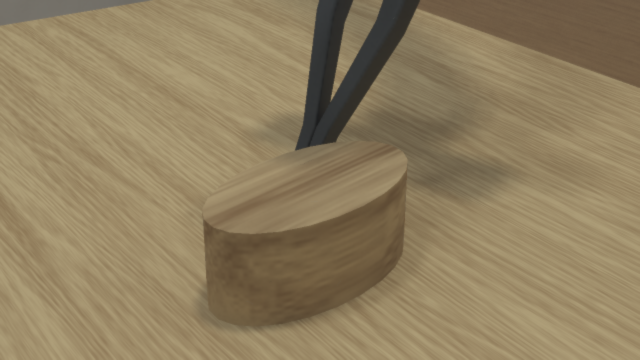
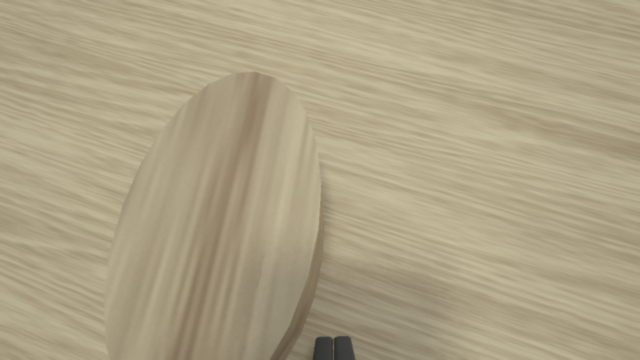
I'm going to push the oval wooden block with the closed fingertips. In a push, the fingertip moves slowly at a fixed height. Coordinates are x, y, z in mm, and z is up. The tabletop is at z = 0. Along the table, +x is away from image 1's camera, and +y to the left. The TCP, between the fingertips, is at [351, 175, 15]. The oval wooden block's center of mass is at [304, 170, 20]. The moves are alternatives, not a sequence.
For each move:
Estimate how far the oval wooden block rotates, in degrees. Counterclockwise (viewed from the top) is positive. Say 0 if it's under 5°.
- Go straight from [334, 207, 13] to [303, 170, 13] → 0
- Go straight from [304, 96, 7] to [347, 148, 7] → 24
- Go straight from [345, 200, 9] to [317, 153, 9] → -35
